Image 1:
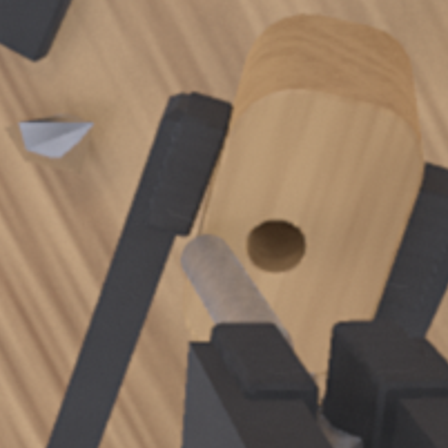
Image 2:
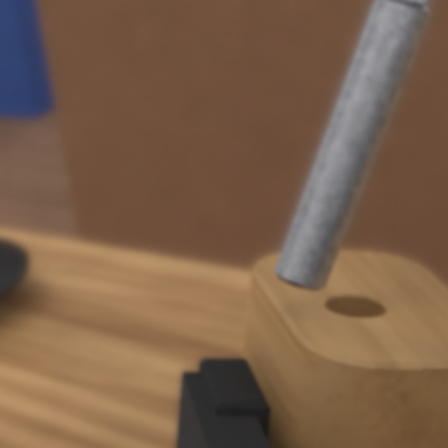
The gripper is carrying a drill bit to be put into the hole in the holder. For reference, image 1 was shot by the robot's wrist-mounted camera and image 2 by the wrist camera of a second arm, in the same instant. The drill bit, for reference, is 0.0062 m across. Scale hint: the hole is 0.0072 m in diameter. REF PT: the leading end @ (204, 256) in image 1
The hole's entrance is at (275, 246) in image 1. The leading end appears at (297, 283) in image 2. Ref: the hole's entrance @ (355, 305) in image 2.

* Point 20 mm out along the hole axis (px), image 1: (268, 306)
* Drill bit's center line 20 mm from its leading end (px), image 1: (240, 312)
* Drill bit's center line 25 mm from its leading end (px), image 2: (379, 69)
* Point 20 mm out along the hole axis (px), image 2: (383, 140)
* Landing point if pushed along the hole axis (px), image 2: (293, 313)
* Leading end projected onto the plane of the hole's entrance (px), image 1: (207, 246)

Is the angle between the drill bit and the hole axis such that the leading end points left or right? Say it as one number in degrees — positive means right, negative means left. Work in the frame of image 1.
-15

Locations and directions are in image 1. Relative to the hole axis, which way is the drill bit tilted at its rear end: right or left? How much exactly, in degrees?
Right, 15 degrees

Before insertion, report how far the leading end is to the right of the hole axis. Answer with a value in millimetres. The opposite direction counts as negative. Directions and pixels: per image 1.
-8

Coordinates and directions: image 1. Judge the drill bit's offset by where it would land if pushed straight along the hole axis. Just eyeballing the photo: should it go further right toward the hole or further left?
It should go further right.

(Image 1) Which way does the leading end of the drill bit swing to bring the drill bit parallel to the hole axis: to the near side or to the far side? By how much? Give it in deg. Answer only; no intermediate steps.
Near side, 3 degrees

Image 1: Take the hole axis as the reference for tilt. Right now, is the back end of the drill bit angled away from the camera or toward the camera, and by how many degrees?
Toward the camera, 3 degrees

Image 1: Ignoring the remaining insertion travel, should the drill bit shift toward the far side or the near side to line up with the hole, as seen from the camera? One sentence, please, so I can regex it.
It should shift toward the near side.

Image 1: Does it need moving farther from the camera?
No.

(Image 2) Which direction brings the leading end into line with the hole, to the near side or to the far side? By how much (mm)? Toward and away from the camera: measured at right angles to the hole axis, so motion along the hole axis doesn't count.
Far side, 5 mm
